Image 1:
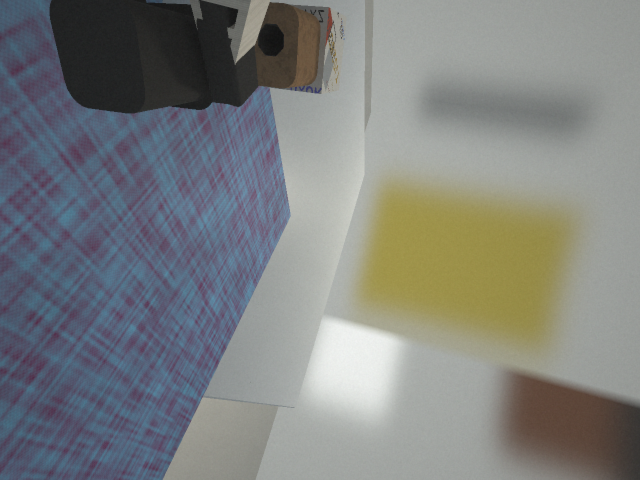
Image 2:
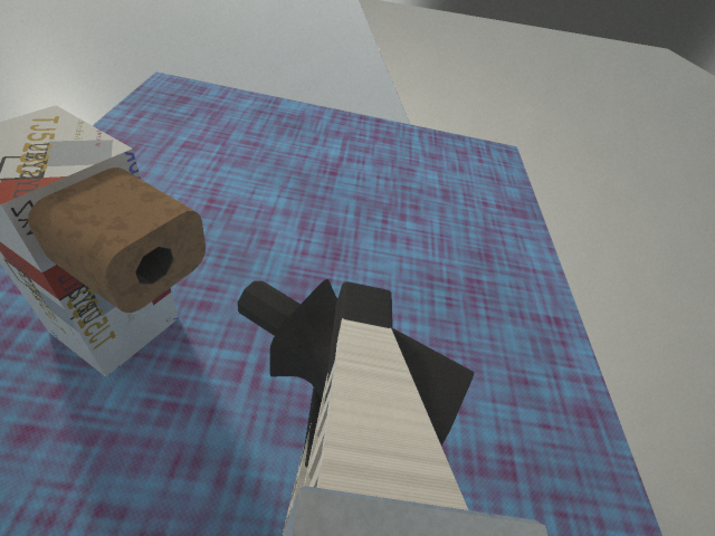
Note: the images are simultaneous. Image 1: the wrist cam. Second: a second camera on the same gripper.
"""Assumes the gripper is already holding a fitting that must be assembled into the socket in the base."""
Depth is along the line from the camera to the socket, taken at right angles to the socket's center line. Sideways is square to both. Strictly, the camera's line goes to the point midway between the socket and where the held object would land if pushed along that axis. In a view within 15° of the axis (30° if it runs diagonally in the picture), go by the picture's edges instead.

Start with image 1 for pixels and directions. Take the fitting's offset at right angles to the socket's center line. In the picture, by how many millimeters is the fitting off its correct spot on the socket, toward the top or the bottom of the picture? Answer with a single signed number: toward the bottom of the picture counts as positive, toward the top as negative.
+8.1 mm

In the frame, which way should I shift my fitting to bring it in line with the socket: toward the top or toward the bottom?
top
